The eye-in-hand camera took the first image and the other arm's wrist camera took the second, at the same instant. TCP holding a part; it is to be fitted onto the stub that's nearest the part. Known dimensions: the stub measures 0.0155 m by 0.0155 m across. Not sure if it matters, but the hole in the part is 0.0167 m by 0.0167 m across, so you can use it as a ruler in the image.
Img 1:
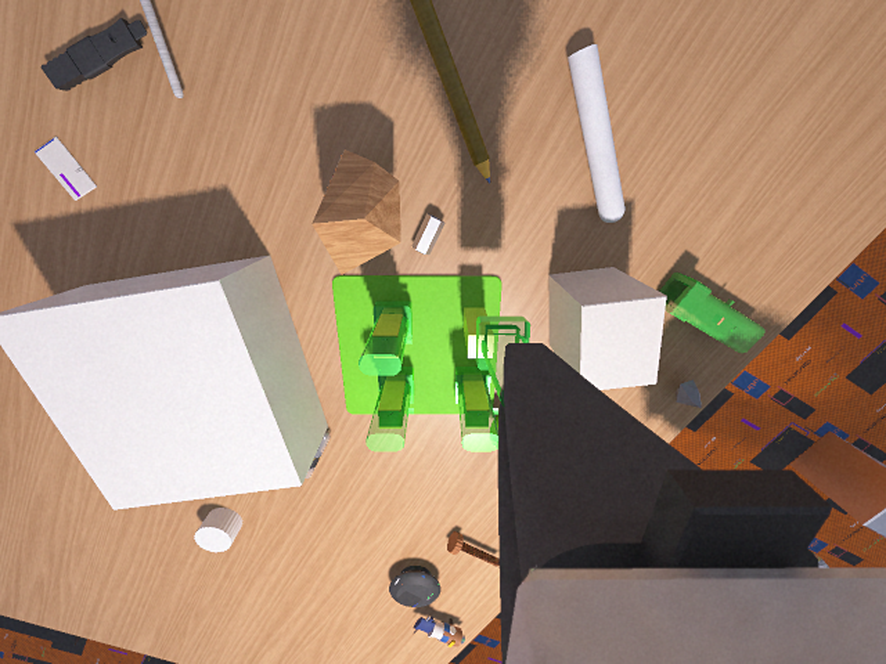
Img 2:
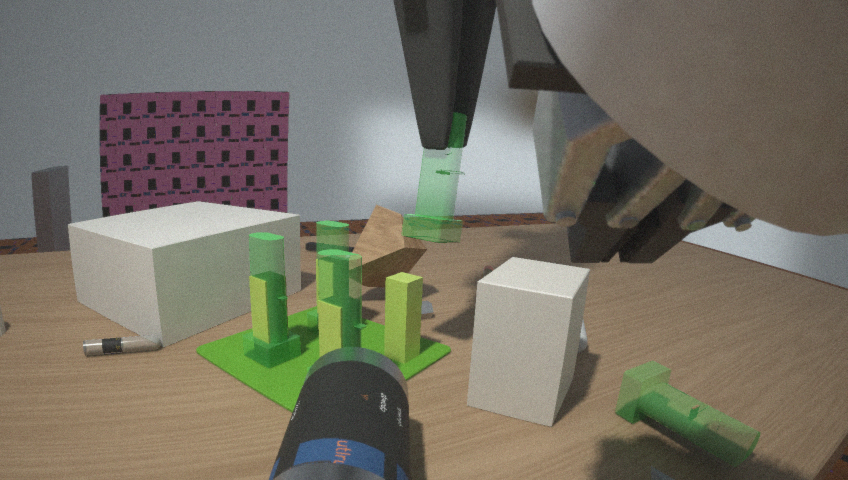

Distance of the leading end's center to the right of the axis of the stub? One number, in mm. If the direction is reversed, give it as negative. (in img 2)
15
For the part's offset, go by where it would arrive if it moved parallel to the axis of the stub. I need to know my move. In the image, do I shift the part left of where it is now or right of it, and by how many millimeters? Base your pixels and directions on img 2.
Left of it, 15 mm
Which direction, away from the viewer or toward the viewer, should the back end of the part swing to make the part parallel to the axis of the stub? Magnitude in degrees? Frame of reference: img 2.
Toward, 7°
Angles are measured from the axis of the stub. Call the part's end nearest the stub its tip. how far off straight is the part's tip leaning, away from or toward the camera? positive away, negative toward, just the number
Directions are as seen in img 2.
-7°
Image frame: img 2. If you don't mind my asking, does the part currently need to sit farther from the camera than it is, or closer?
closer
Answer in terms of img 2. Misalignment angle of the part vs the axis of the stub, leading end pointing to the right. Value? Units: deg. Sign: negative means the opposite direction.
-5
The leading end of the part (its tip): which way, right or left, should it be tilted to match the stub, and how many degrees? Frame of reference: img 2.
Right, 5°
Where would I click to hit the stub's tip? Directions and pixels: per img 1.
(481, 346)
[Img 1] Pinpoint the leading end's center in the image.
(499, 339)
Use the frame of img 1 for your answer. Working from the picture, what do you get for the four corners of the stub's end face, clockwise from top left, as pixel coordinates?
(468, 335), (494, 335), (492, 358), (468, 358)
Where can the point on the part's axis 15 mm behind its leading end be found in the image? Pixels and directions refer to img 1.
(504, 347)
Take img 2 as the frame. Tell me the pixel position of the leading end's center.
(431, 239)
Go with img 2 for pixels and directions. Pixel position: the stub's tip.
(404, 277)
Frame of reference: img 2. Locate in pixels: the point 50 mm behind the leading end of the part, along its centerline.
(442, 154)
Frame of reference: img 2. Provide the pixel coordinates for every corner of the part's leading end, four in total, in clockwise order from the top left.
(399, 235), (424, 235), (461, 242), (438, 242)
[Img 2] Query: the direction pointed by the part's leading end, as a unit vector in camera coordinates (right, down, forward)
[-0.13, 0.99, 0.09]
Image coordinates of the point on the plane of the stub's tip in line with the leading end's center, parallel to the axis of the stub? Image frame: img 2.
(429, 274)
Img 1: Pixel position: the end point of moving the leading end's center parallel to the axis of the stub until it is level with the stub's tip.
(494, 324)
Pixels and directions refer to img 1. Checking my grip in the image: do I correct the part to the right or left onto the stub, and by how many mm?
Left, 12 mm
